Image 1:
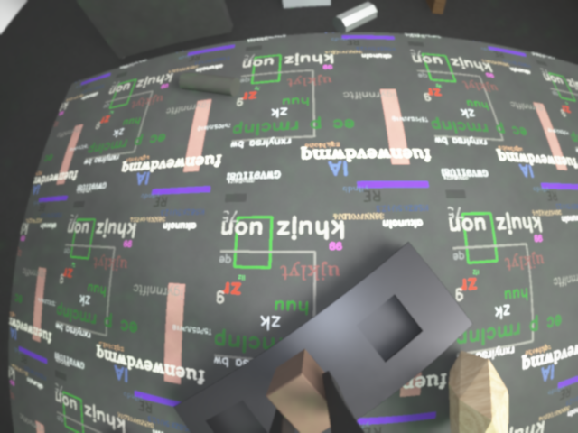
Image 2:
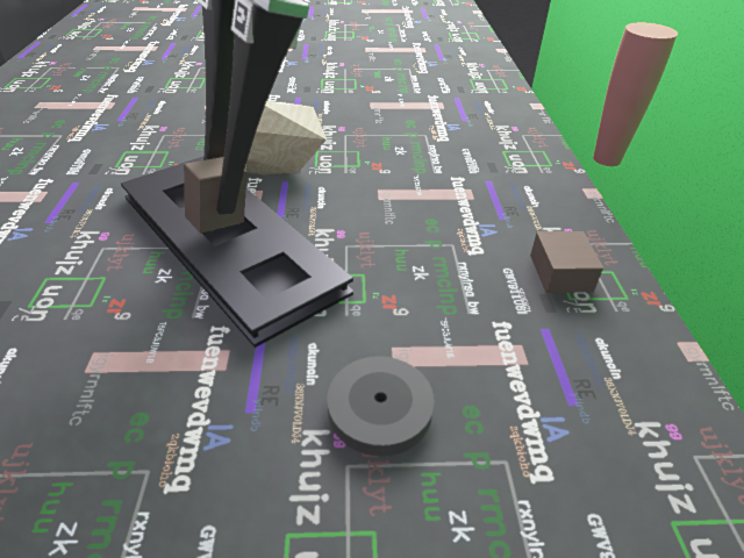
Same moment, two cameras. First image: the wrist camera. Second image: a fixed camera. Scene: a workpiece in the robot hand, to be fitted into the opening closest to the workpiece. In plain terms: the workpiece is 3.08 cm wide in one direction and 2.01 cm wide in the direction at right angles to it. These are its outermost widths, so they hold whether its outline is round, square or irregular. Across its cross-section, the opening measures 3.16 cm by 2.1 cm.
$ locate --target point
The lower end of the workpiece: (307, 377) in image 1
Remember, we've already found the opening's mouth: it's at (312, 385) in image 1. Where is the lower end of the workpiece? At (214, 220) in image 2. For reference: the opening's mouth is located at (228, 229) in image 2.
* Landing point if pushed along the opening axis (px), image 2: (217, 232)
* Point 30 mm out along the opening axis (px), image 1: (309, 399)
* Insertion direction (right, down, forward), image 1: [0.14, 0.31, 0.94]
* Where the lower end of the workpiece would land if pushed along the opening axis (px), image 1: (308, 374)
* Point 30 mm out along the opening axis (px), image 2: (221, 190)
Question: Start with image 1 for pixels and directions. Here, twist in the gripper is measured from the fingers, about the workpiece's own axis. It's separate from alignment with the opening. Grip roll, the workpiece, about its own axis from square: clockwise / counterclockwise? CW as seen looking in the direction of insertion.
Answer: Counterclockwise
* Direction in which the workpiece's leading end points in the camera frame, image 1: [0.09, 0.14, 0.99]
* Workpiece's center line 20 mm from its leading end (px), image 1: (305, 392)
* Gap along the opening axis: 9.7 mm
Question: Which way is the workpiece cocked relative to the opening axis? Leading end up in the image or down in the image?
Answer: Up
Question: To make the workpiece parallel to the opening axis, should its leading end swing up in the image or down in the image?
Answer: Down
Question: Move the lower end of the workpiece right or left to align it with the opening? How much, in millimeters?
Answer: 2.8 mm right
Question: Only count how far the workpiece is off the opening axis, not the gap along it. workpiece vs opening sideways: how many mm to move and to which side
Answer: 2.8 mm, right
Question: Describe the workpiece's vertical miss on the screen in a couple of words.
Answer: Too far up
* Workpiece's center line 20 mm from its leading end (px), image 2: (215, 193)
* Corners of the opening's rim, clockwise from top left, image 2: (199, 230), (242, 213), (258, 228), (214, 246)
